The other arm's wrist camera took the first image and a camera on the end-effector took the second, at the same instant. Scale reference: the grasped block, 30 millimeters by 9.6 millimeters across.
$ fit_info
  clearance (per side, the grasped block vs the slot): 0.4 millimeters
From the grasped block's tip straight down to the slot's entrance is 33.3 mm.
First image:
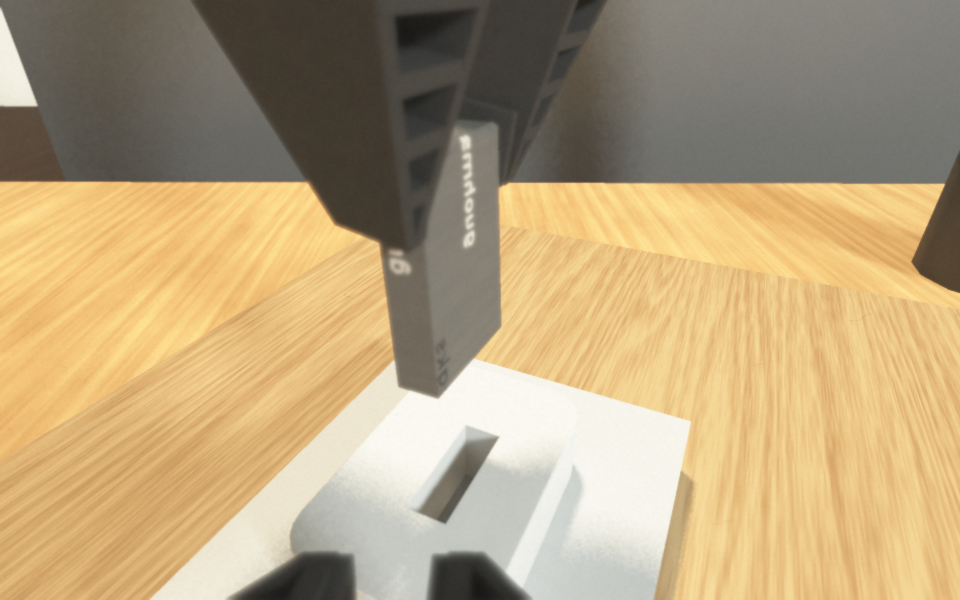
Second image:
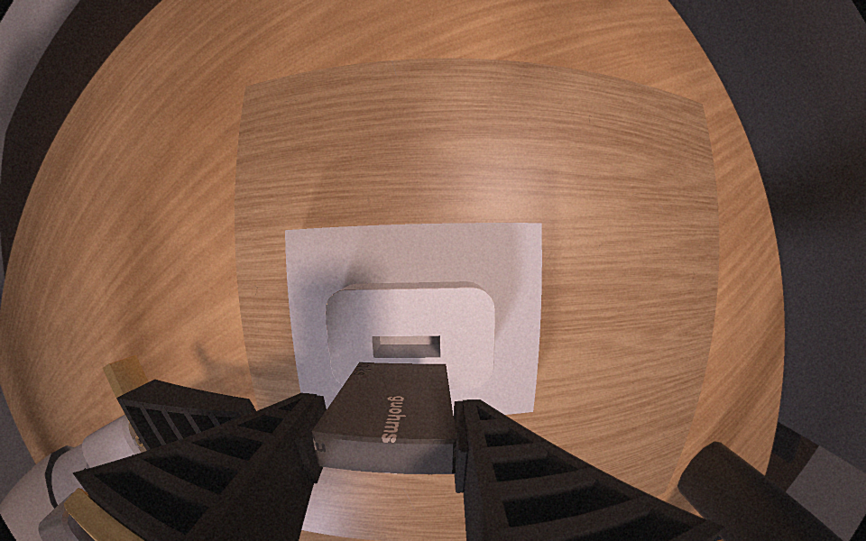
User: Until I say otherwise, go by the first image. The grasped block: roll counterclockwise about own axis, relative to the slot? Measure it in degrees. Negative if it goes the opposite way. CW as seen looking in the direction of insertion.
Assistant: -1.2

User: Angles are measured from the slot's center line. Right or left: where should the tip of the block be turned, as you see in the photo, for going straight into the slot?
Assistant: left

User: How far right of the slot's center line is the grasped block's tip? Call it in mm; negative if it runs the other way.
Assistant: -0.1

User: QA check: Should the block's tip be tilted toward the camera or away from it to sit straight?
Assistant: The tip should be tilted 1.7° away from the camera.

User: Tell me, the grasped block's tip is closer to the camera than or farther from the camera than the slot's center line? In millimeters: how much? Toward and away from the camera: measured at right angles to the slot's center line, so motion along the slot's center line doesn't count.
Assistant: 1.8 mm farther

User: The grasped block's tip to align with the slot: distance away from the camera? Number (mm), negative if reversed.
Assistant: -1.8
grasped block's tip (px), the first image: x=454, y=357
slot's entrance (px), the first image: x=456, y=469
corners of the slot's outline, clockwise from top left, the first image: x=465, y=424, x=500, y=436, x=445, y=524, x=405, y=507
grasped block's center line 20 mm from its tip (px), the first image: x=448, y=277
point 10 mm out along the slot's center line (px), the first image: x=455, y=440
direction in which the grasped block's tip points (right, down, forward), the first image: [0.03, 0.88, 0.48]
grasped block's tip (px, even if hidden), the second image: x=402, y=375
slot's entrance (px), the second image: x=406, y=347
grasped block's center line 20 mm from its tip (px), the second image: x=396, y=400
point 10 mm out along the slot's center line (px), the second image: x=404, y=354
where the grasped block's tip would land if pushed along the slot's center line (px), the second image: x=409, y=345
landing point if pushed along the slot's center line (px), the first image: x=456, y=464
